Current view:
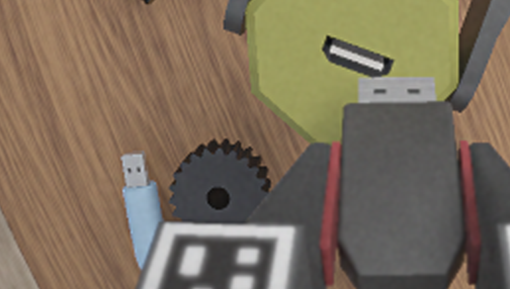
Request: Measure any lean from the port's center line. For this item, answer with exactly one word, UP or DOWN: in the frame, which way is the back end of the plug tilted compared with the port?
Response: DOWN

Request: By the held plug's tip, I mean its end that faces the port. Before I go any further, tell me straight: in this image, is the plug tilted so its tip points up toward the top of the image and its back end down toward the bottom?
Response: Yes

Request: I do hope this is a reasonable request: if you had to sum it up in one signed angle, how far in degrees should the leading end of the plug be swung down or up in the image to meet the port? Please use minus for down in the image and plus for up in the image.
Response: -26°

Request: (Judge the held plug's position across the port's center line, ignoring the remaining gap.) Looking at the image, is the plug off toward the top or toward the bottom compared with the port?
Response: It's off toward the bottom of the image.

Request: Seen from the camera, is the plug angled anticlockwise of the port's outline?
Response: Yes

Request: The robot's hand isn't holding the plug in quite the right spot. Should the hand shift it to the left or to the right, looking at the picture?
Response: It should shift it to the left.
